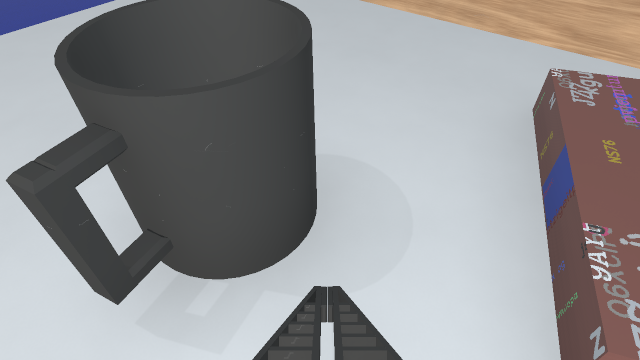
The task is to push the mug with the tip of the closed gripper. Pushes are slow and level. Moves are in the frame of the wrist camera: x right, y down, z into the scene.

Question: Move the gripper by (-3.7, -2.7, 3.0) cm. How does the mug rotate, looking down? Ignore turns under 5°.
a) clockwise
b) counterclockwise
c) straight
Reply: c

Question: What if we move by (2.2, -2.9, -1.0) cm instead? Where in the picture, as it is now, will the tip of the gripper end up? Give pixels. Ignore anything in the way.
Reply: (390, 218)

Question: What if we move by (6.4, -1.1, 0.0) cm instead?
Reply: (501, 264)
